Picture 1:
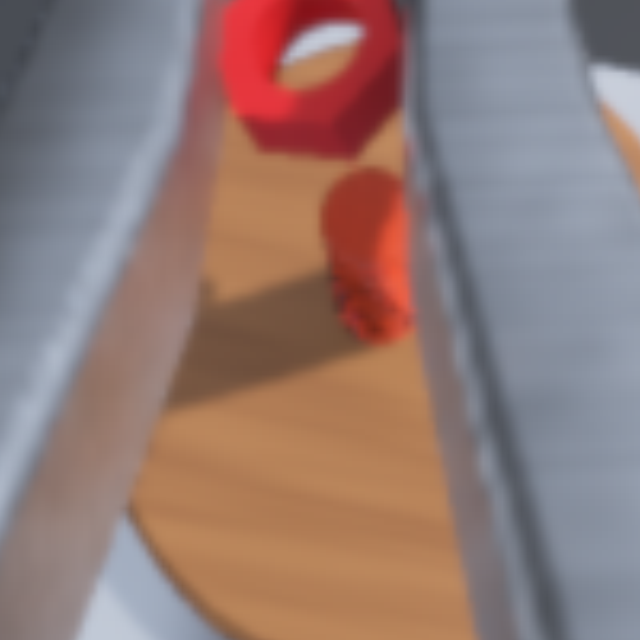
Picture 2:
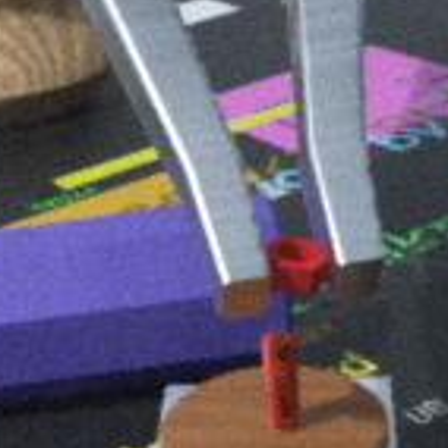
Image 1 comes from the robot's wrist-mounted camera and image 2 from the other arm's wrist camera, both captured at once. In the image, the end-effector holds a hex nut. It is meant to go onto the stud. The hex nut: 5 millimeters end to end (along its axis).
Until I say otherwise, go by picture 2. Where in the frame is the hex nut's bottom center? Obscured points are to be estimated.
(290, 281)

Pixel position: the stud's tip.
(279, 338)

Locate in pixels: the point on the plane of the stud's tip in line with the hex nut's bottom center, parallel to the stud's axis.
(293, 347)

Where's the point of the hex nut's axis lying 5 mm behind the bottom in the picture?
(295, 253)

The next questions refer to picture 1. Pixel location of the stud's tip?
(367, 214)

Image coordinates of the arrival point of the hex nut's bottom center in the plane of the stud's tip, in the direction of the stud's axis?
(343, 152)

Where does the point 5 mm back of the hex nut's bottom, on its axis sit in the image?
(306, 35)

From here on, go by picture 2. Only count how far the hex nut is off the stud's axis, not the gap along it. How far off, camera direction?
3 mm too close to the camera.

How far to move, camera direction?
3 mm away from the camera.

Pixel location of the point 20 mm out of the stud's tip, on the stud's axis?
(273, 227)

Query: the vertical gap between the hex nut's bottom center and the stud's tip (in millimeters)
12

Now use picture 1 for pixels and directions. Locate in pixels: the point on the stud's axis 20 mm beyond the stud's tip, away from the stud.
(348, 89)

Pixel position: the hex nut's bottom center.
(330, 76)

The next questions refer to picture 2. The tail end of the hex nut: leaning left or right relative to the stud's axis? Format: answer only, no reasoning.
right

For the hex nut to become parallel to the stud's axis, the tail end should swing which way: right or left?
left

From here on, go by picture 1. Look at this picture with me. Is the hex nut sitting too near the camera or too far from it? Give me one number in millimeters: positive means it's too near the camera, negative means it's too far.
-4 mm

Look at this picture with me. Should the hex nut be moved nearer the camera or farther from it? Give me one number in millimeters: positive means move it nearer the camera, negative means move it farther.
+4 mm
